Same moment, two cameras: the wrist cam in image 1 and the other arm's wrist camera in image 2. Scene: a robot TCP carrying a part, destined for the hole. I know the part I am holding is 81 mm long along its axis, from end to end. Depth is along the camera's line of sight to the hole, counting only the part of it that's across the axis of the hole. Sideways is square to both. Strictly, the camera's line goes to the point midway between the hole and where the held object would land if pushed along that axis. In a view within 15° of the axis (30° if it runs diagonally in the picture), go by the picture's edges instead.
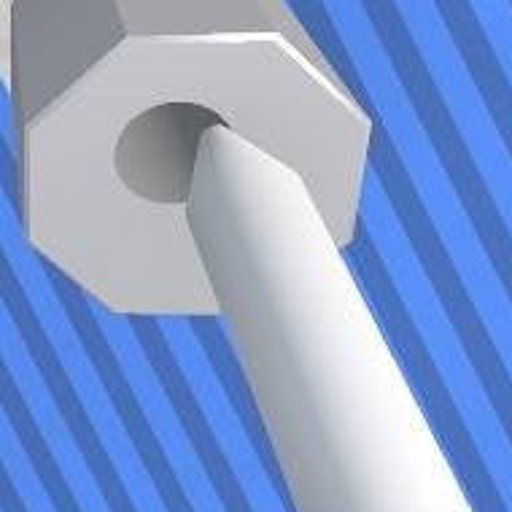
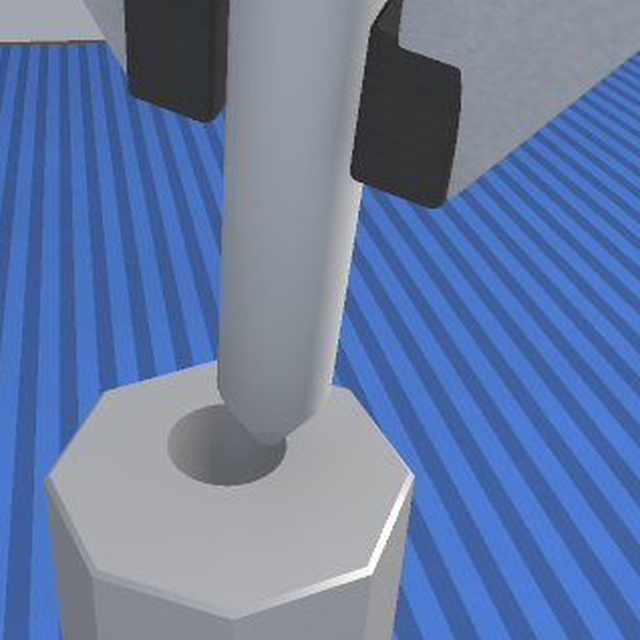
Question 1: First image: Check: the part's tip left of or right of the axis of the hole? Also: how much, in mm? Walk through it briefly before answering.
Tip at [214, 135], hole at [174, 154]
Gap along the axis ≈ 0.6 mm
Pushed straight in, it lands at [213, 133]
Its miss has a component of 43.6 px right
Scale that way ≈ 8.78 px/mm
Offset = 43.6 / 8.78 = 5.0 mm
Answer: Right, 5.0 mm
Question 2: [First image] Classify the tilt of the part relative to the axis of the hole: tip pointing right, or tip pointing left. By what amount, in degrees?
Left, 1 degree
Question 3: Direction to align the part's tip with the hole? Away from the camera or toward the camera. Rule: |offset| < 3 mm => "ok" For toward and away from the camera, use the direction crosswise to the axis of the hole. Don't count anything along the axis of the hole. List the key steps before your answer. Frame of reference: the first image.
The first image: tip at [214, 135], hole at [174, 154]
The second image: tip at [268, 434], hole at [226, 443]
Let g be the gap along the axis, d the offset away from the first image's camera, and s the offset to the right in the first image
s ≈ 5.0 mm
In the first image it looks -0.7 mm out along the axis: 0.51 g + 0.86 d - 0.03 s = -0.7
In the second image it looks 1.2 mm out along the axis: 0.73 g - 0.69 d + 0.01 s = 1.2
Solving: g = 0.6 mm, d = -1.0 mm
Answer: ok
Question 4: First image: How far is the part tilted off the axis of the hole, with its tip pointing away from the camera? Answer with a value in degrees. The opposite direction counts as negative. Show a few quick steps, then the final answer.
Tip at [214, 135]
30 mm back along its center line: [304, 337]
If it were straight, that would be at [278, 283]
The difference has a component of 66.4 px away from the camera
At about 8.47 px/mm, that's 66.4 / 8.47 = 7.8 mm
Its tail end leans asin(7.8 / 30) = 15° that way, so its tip points toward the camera
Answer: -15
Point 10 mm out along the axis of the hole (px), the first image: [189, 196]
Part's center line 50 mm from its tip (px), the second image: [297, 133]
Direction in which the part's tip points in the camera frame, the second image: [0.00, 0.47, 0.88]
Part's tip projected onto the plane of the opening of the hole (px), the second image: [268, 437]
